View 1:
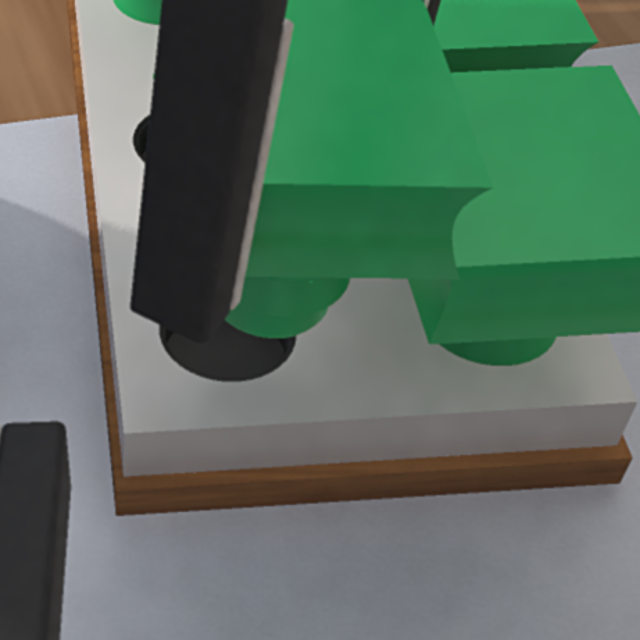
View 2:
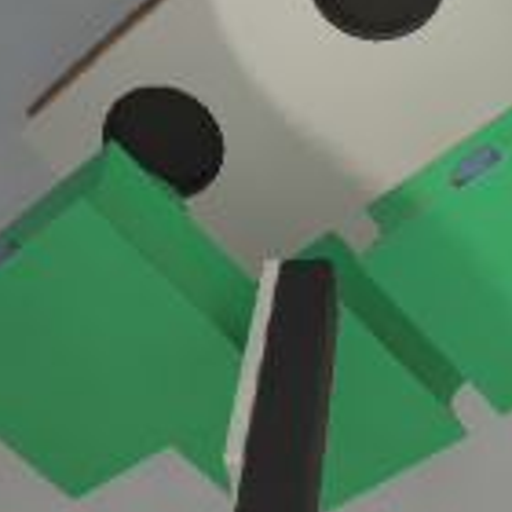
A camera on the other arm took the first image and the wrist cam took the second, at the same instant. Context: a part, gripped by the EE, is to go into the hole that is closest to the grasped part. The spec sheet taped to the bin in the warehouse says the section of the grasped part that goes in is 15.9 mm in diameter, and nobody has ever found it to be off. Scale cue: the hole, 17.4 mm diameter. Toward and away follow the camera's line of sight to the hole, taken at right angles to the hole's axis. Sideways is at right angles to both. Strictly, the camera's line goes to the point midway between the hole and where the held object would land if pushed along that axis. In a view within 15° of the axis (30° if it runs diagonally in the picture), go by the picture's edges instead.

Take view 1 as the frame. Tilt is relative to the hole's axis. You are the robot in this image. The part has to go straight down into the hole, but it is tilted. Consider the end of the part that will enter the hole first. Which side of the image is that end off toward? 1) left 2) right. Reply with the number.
1

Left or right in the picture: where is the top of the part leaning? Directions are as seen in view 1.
Right

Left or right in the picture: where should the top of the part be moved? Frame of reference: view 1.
Left

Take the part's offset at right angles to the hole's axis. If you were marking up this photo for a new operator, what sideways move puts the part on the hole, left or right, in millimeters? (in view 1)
Left, 4.8 mm

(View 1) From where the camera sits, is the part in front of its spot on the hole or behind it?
in front
